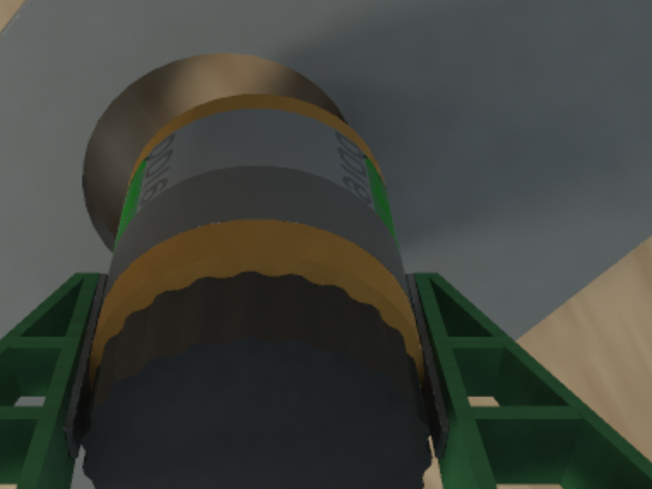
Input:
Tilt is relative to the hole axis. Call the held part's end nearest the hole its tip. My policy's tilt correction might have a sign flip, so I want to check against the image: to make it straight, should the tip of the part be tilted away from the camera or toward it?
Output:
The tip should be tilted away from the camera.
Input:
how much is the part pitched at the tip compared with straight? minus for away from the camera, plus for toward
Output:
+3°
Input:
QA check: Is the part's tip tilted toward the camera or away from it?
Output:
The tip is tilted 3° toward the camera.
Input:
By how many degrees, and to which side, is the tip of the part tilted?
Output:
5° to the right
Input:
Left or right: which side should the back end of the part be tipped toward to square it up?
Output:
Right
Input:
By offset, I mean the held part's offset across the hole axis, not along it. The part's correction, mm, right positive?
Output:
-6 mm
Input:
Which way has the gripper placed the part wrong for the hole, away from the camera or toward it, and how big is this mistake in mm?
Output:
Away from the camera, 3 mm.
